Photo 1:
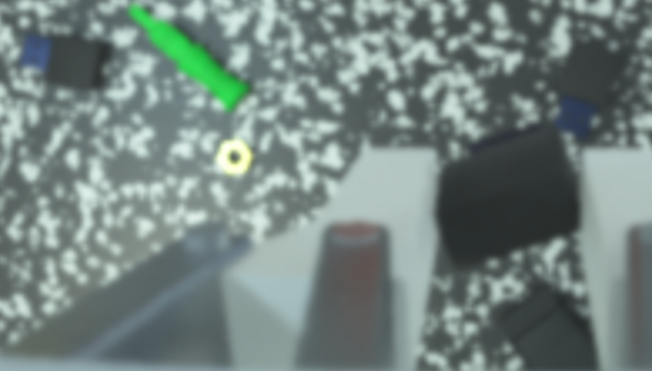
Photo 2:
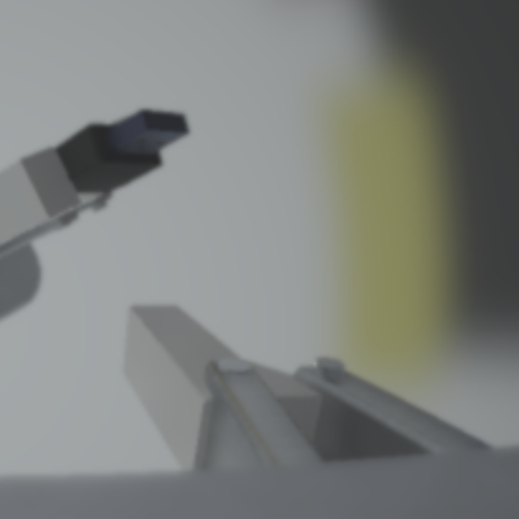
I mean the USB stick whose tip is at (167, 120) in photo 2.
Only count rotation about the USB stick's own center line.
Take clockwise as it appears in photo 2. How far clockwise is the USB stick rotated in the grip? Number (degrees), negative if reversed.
20
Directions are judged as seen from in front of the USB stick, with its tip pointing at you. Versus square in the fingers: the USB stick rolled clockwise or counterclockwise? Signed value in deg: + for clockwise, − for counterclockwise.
20
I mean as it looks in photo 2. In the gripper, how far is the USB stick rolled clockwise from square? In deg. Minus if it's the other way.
20
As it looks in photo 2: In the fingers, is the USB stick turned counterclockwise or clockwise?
clockwise
